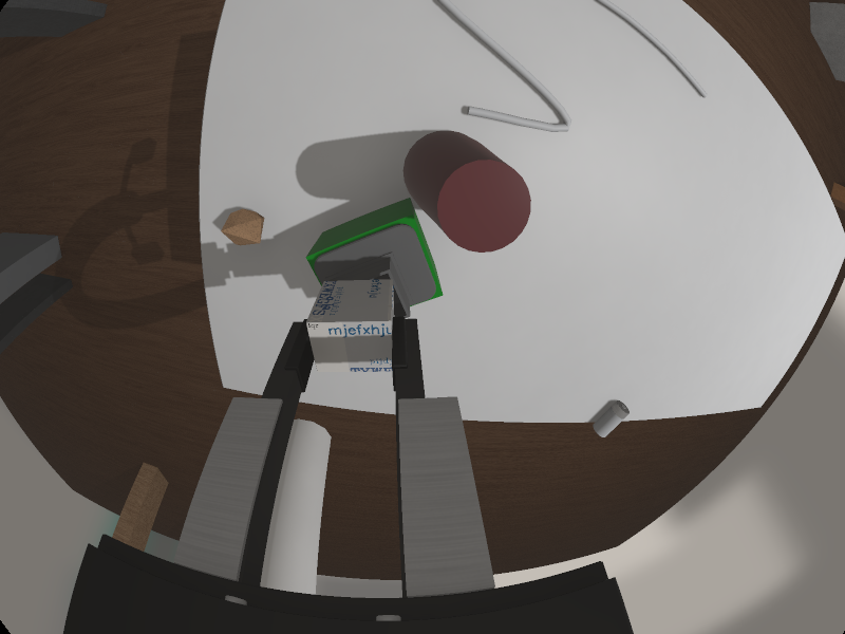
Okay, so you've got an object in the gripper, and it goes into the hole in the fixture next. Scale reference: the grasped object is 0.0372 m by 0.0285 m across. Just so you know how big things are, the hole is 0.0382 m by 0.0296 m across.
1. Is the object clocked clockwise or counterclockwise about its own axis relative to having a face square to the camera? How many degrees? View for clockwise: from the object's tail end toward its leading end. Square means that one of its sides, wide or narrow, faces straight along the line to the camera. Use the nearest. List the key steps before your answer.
Across its leading end, its midline runs from (327, 304) to (393, 302)
Square to the camera, that would run from (327, 296) to (392, 310)
So it's rolled about 15° counterclockwise
So: Counterclockwise, 15 degrees
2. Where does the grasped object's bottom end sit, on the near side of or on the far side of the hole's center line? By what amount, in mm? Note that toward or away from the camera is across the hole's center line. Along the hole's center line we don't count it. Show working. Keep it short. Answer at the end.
Leading end at (360, 303), hole at (367, 305)
Gap along the axis ≈ 8.6 mm
Pushed straight in, it lands at (361, 295)
Its miss has a component of 8.8 px to the near side
Scale that way ≈ 1.5 px/mm
Offset = 8.8 / 1.5 = 5.9 mm
So: Near side, 5.9 mm
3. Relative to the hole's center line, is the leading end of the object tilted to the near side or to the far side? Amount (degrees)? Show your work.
Leading end at (360, 303)
30 mm back along its center line: (353, 335)
If it were straight, that would be at (354, 334)
The difference has a component of 0.3 px to the far side
At about 1.7 px/mm, that's 0.3 / 1.7 = 0.2 mm
Its tail end leans asin(0.2 / 30) = 0° that way
So: 0 degrees
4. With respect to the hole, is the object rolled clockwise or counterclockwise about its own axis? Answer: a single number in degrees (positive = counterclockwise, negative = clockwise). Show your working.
Across its leading end, its midline runs from (327, 304) to (393, 302)
Matched to the hole, that would run from (330, 313) to (391, 292)
So it's rolled about 20° clockwise
So: -20
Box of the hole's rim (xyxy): [327, 273, 406, 334]
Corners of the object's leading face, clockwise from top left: (324, 281), (392, 279), (394, 324), (330, 325)
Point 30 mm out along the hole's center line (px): (363, 335)
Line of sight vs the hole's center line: 31 degrees
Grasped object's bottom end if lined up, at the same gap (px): (366, 313)
